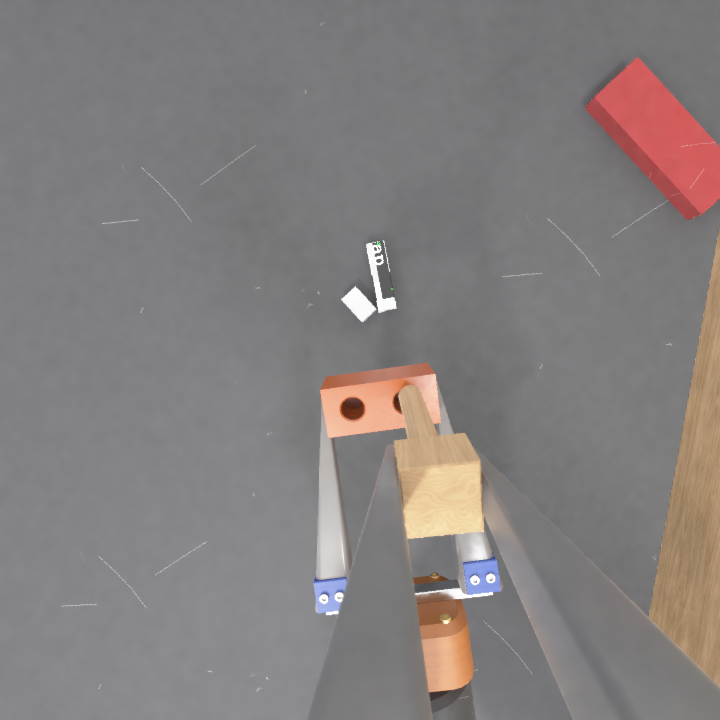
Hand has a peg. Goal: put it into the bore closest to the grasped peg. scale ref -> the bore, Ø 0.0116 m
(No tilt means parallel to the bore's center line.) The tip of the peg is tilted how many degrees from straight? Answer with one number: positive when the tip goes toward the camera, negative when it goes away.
+2.8°
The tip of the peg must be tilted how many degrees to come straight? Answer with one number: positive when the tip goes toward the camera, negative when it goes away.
-2.8°
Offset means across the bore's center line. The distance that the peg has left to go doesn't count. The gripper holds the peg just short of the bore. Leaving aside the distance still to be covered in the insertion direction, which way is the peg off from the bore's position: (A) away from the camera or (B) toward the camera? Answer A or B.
B
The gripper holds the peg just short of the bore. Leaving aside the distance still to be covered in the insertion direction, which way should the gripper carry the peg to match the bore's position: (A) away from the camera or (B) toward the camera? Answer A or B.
A
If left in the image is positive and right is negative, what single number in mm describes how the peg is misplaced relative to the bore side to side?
-3 mm
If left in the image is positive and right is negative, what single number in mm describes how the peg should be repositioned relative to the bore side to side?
+3 mm
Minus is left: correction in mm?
-3 mm
